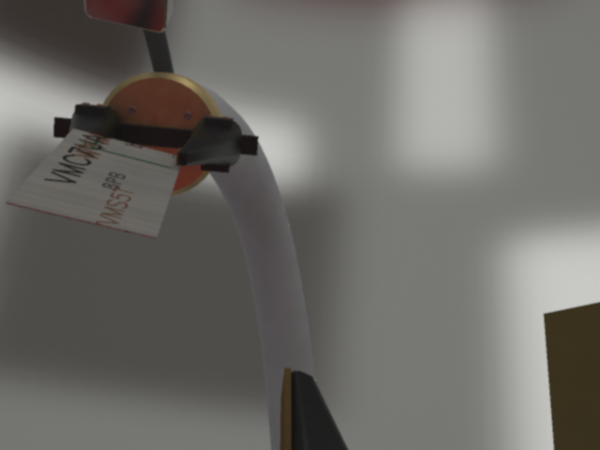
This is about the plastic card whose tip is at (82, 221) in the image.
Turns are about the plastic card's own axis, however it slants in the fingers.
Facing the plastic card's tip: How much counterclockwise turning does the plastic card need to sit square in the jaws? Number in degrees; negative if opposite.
+10
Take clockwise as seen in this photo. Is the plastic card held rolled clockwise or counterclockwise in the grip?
Clockwise
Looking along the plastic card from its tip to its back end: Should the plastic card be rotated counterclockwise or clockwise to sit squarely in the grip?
Counterclockwise
